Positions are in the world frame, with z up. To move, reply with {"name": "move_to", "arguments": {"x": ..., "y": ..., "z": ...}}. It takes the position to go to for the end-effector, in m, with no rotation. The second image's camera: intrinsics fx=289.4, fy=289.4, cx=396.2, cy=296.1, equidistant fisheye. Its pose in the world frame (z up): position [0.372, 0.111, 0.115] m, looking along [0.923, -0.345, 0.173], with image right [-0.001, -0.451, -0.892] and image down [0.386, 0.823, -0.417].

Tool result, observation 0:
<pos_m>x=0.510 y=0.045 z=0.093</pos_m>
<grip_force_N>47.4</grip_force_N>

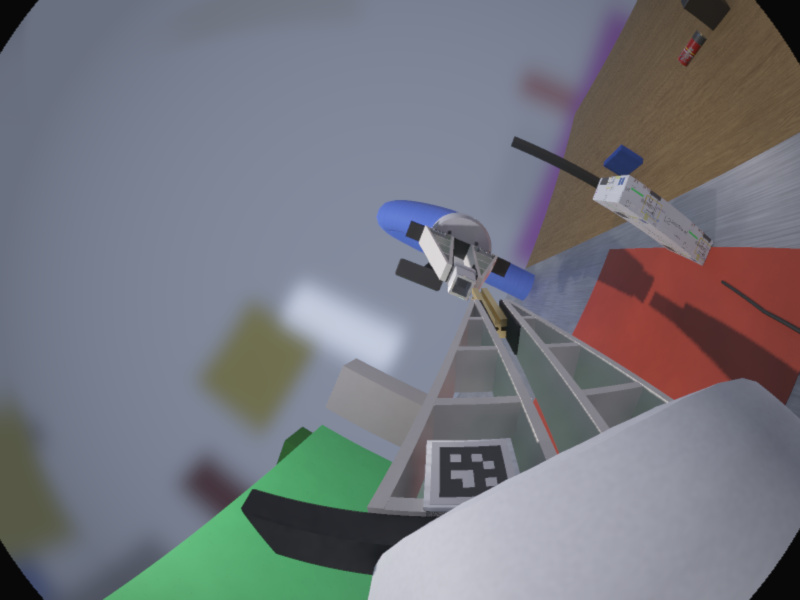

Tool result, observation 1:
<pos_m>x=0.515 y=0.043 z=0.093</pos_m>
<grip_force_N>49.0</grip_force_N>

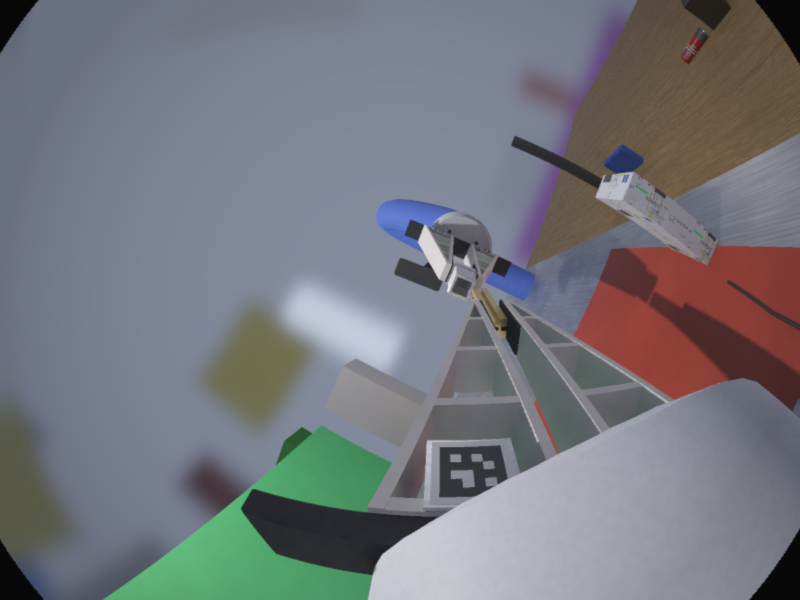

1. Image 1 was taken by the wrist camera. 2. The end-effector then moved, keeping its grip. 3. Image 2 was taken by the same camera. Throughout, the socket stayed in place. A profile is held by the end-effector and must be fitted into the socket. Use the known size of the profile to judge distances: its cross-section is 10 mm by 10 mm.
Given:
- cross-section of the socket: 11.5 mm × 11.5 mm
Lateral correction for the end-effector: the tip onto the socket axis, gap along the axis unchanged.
{"name": "move_to", "arguments": {"x": 0.514, "y": 0.044, "z": 0.105}}
